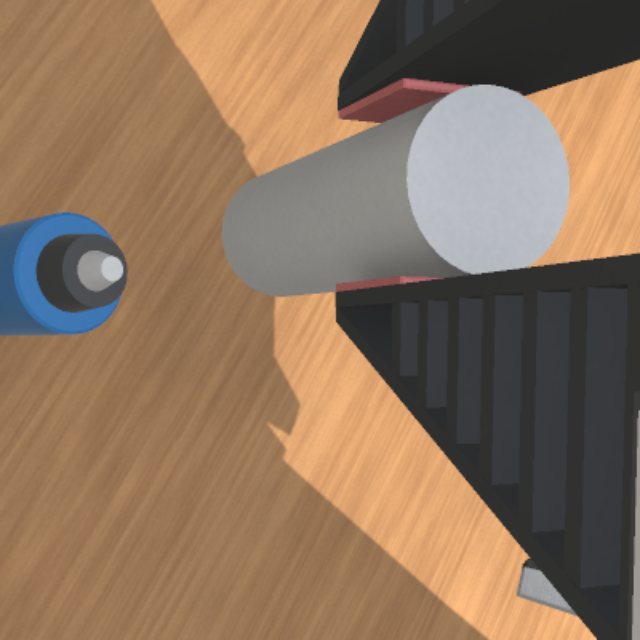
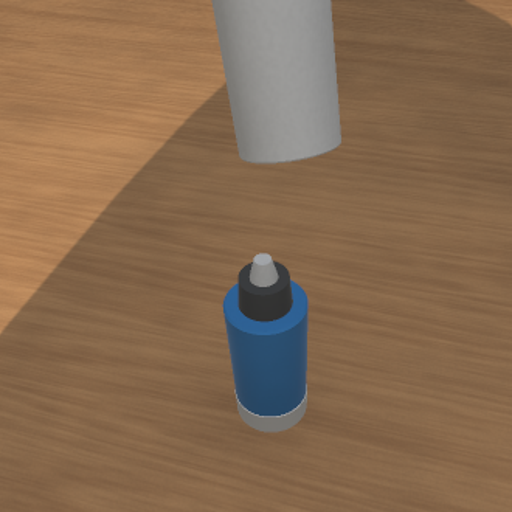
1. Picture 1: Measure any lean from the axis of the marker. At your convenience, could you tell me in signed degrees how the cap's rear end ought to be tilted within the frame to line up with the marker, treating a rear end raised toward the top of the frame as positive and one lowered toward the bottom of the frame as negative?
-2°
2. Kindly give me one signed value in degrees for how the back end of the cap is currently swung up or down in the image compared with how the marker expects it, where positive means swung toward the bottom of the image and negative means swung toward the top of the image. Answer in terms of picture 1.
-2°
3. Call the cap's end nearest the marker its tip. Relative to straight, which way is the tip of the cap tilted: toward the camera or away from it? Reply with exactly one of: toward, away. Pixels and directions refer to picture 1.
away
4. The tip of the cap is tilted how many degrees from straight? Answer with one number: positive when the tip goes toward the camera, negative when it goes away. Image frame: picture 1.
-18°
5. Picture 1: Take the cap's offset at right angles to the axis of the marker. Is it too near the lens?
No
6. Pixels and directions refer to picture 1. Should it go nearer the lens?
Yes
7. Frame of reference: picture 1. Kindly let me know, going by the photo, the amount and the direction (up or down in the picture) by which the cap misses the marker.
Up, 2 mm
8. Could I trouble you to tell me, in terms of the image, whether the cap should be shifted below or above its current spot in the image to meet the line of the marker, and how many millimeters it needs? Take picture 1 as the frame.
Below, 2 mm
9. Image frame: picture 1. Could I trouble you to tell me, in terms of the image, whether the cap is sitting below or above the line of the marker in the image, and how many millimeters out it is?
Above, 2 mm
